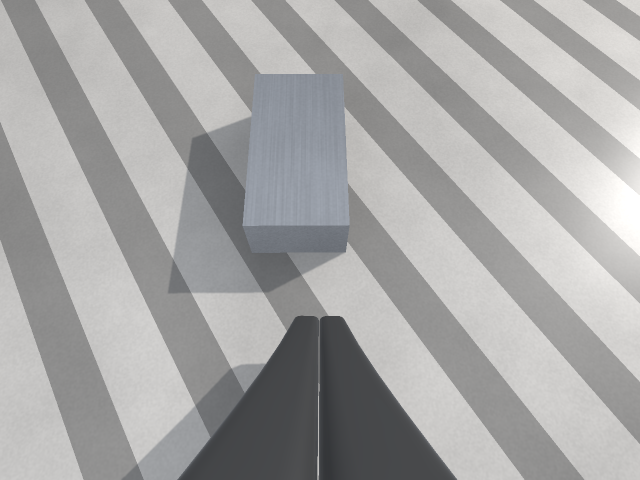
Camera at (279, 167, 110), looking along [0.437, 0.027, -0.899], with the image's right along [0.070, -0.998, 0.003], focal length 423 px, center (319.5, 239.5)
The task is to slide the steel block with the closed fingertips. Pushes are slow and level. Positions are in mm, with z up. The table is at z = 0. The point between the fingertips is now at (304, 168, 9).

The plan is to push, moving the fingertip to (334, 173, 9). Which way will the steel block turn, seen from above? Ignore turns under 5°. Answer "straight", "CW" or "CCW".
straight

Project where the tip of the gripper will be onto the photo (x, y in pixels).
(309, 217)
